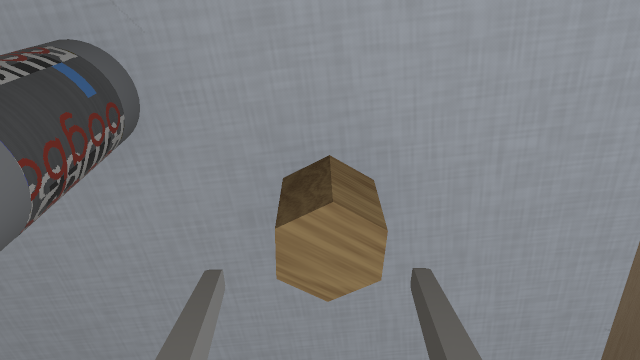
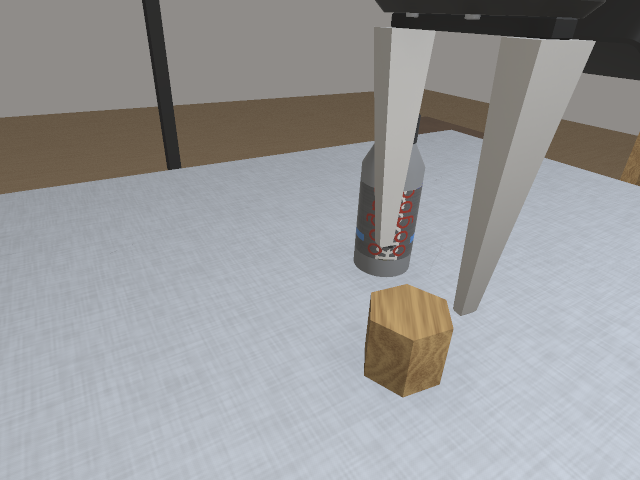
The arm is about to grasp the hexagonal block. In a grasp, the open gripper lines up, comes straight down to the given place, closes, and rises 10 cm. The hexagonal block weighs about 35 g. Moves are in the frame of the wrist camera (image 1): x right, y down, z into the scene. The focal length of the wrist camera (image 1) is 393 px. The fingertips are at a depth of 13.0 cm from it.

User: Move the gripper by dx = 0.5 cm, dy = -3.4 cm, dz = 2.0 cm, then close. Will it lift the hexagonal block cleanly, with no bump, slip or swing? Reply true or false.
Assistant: false

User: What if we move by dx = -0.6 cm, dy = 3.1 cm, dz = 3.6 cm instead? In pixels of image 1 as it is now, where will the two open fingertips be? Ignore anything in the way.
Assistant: [230, 328] and [376, 327]

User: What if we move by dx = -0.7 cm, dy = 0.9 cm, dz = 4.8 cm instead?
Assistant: [234, 272] and [371, 271]

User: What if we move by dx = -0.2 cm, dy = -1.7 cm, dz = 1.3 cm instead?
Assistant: [226, 222] and [396, 221]

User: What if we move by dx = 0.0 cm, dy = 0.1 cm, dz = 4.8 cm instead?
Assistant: [249, 253] and [386, 252]

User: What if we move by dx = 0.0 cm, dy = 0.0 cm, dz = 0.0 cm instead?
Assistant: [224, 277] and [411, 276]

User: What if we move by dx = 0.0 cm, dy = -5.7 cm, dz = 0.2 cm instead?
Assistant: [225, 107] and [410, 106]

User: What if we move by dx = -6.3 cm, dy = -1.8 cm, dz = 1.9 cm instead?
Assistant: [69, 216] and [233, 215]

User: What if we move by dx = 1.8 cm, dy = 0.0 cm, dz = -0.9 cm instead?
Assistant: [275, 284] and [475, 283]
